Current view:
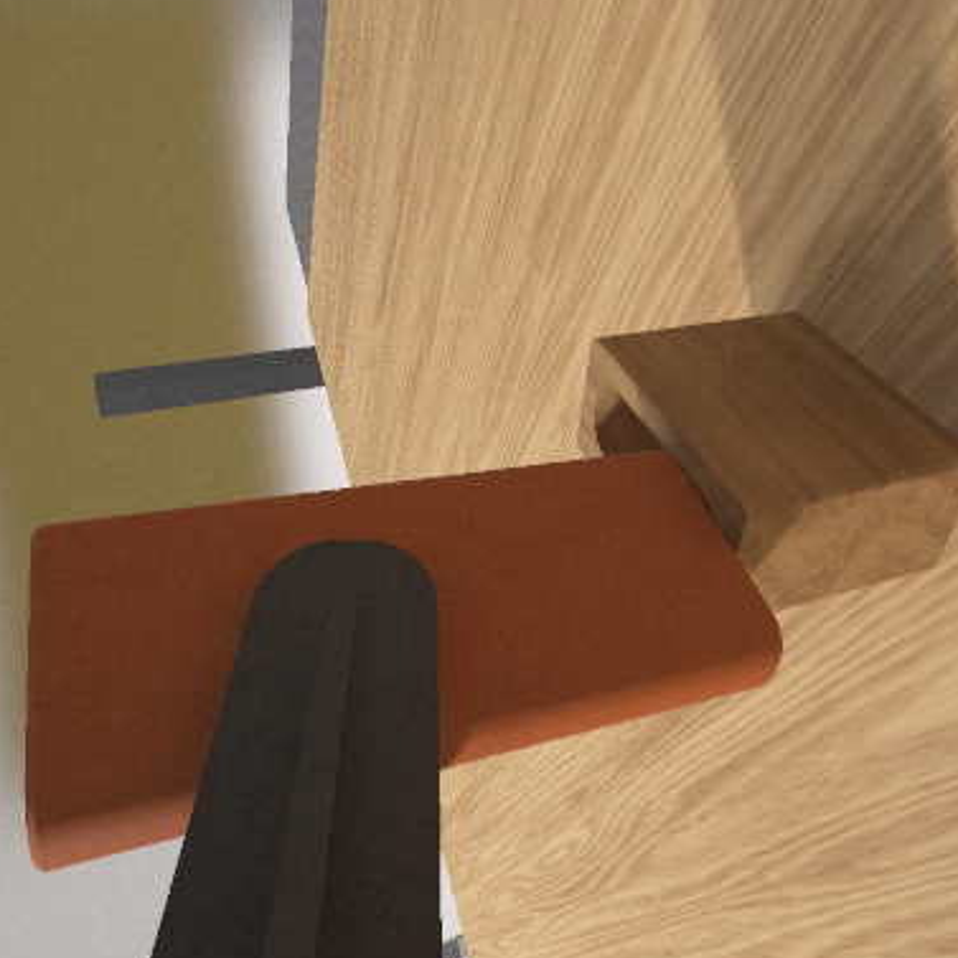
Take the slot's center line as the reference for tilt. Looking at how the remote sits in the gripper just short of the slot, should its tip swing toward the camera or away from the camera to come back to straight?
Its tip should swing 3° toward the camera.

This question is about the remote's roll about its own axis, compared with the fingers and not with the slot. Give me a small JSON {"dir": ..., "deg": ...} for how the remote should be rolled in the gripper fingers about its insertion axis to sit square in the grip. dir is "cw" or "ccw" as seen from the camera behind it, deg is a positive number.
{"dir": "ccw", "deg": 9}

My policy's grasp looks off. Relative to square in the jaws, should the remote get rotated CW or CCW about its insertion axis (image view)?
CCW

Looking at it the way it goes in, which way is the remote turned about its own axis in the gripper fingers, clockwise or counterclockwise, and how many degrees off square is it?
9° clockwise

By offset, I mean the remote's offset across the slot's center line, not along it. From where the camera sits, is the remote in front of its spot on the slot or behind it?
in front

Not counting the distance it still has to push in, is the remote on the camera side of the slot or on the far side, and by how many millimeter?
On the camera side, 14 mm.

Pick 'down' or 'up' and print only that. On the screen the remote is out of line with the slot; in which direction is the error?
down

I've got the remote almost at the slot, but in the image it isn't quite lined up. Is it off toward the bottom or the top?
bottom

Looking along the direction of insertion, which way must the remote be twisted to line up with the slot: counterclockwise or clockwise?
counterclockwise

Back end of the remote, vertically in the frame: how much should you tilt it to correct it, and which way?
3°, down

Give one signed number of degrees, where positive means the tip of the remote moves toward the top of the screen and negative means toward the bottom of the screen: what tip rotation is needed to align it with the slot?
3

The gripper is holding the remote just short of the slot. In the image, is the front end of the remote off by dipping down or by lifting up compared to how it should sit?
down
